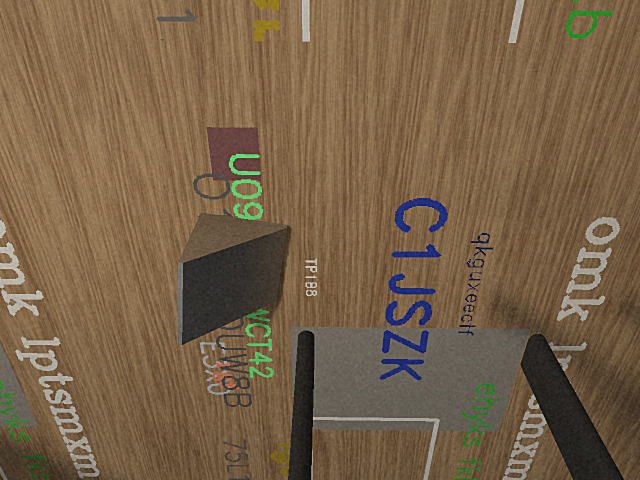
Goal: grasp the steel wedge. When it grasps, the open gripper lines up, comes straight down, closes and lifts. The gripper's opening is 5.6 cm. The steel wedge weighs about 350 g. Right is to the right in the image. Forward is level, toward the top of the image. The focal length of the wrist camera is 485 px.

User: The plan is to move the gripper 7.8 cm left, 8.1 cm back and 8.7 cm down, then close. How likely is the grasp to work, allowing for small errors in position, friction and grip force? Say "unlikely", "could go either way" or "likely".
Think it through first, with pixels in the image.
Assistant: Open fingertips: [165, 342] and [275, 344]
Their height above the table: 2.2 cm
Way in: clear.
Between the pads: nothing. They close 0.9 cm to the side of it.
Answer: unlikely
